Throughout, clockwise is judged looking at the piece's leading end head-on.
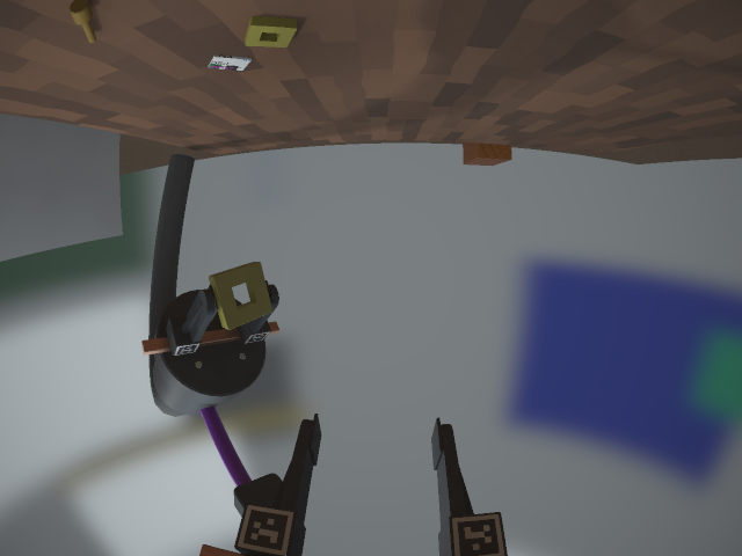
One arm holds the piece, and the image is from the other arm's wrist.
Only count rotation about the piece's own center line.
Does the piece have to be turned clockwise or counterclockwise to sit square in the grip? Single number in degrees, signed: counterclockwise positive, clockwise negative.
-13.4
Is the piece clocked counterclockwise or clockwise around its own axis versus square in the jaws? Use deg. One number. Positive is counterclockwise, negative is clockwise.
13.4
